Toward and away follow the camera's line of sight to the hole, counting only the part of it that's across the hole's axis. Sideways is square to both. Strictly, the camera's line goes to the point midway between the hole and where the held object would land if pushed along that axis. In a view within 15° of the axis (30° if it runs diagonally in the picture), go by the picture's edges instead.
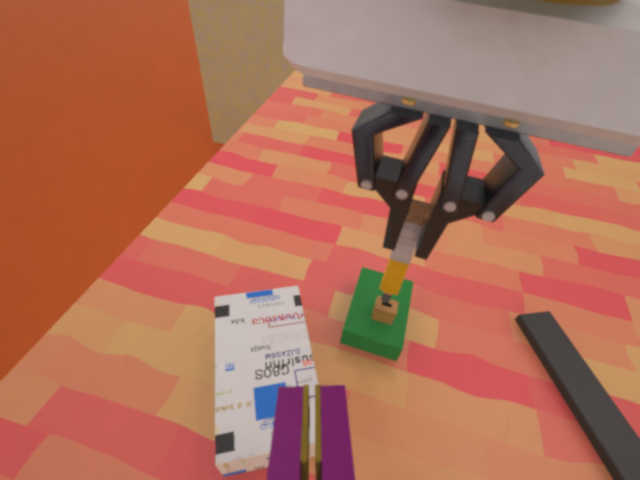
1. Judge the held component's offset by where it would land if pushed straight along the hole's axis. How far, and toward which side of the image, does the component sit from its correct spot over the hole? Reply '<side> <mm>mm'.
left 1.7mm

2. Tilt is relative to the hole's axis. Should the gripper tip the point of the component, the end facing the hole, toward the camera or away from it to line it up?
Away from it

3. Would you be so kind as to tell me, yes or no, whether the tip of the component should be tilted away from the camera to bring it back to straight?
Yes
